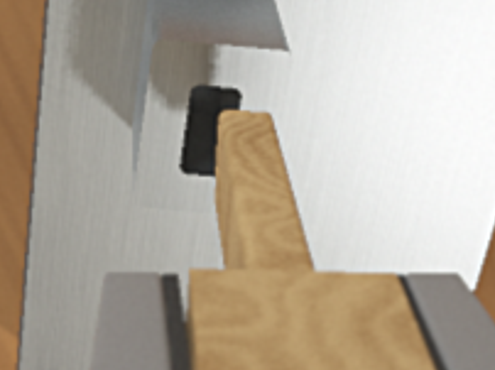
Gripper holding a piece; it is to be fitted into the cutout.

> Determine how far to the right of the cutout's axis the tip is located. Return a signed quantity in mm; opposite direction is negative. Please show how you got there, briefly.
Tip at (243, 160), cutout at (210, 132)
Gap along the axis ≈ 14.9 mm
Pushed straight in, it lands at (234, 111)
Its miss has a component of 27.1 px right
Scale that way ≈ 7.48 px/mm
Offset = 27.1 / 7.48 = 3.6 mm
Answer: 3.6
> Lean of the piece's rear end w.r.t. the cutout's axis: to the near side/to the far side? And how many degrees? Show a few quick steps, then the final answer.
If it were straight, the piece would be seen about 26° from end-on
It's seen about 23° from end-on
Its rear end leans 26 - 23 = 3° to the near side, so its tip points to the far side
Answer: Near side, 3°
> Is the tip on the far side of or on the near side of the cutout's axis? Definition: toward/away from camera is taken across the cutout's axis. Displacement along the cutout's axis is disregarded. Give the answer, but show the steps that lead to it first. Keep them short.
Tip at (243, 160), cutout at (210, 132)
Gap along the axis ≈ 14.9 mm
Pushed straight in, it lands at (234, 111)
Its miss has a component of 16.3 px to the near side
Scale that way ≈ 6.78 px/mm
Offset = 16.3 / 6.78 = 2.4 mm
Answer: Near side
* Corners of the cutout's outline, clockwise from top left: (191, 83), (243, 88), (228, 178), (178, 173)
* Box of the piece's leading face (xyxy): [213, 110, 273, 208]
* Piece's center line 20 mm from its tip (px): (257, 228)
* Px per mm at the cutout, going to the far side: 6.7
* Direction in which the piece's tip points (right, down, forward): [0.04, -0.47, 0.88]
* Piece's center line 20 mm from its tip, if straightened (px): (257, 239)
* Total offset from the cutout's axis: 4.3 mm
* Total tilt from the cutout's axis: 4°
